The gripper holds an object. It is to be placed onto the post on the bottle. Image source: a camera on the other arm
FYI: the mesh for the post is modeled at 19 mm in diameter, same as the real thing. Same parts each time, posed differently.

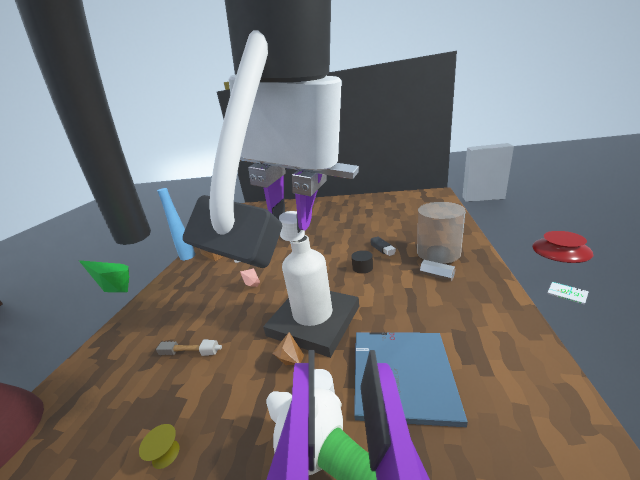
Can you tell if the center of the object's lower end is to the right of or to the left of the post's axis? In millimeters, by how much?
6.2 mm left

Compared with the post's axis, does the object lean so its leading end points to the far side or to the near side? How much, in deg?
9° to the far side
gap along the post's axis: 3.5 mm

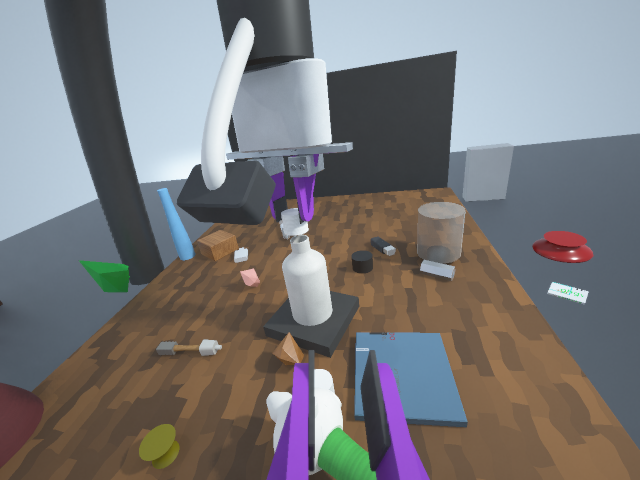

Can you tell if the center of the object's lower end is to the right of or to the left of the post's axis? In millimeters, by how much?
1.6 mm left

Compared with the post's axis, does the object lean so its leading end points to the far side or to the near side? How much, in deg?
5° to the near side
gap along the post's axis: 8.6 mm
